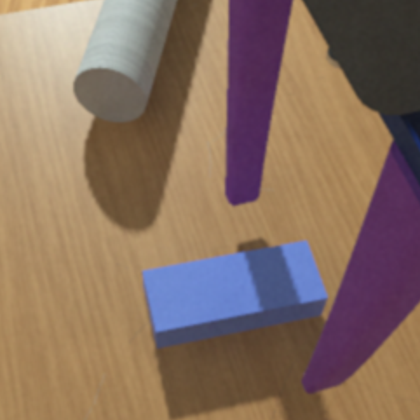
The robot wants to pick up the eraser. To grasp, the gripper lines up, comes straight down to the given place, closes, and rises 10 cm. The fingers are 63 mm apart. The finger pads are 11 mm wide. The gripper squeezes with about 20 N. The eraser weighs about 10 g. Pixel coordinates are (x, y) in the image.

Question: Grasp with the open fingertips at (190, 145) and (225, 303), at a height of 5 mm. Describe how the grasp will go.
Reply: A finger hits the eraser on the way in.
